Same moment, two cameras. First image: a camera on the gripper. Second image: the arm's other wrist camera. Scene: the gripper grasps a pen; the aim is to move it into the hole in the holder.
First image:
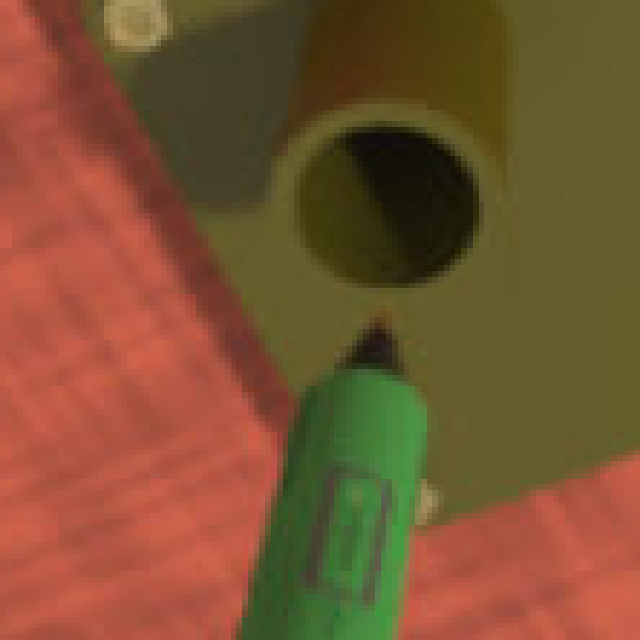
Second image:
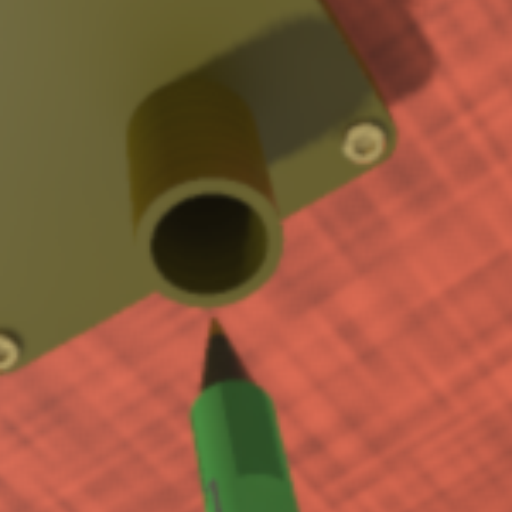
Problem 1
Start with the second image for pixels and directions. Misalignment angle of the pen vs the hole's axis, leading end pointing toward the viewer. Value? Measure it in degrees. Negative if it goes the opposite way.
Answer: 3.3

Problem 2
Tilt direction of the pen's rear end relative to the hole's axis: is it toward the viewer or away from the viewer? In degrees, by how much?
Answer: Away, 3.3 degrees
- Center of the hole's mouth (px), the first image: x=386, y=208
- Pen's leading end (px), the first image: x=383, y=316
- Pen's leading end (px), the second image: x=214, y=320
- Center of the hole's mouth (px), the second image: x=209, y=245
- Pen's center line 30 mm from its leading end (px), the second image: x=247, y=488
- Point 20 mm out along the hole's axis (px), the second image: x=224, y=329
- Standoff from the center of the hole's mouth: 18.0 mm
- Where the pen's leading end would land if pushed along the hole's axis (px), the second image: x=202, y=245
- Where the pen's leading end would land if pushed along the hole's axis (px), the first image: x=398, y=208
